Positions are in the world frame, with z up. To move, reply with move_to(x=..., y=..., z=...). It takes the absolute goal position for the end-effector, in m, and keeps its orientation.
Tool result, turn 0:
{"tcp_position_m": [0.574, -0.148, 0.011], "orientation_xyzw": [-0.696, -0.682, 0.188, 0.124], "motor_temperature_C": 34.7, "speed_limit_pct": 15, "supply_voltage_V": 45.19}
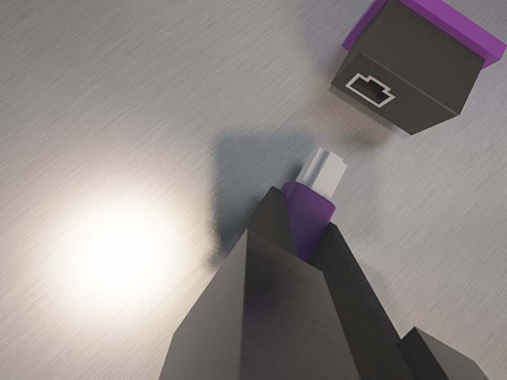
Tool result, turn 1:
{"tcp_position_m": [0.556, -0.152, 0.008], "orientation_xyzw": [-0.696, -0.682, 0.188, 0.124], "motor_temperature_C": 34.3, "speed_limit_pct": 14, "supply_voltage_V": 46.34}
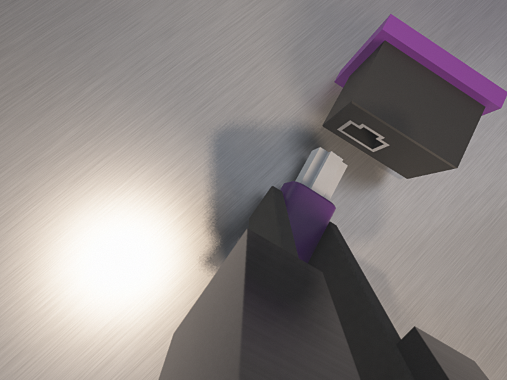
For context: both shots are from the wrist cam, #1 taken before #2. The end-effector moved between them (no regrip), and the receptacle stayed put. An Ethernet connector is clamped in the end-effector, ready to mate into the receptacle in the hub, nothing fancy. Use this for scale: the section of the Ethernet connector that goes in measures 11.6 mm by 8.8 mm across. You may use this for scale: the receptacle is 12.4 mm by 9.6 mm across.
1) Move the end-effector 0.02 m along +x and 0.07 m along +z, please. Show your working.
Now at [0.556, -0.152, 0.008]
Move by [0.020, 0.000, 0.070]
x: 0.556 + 0.020 = 0.576
y: -0.152 + 0.000 = -0.152
z: 0.008 + 0.070 = 0.078
Answer: move_to(x=0.576, y=-0.152, z=0.078)
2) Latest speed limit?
14%
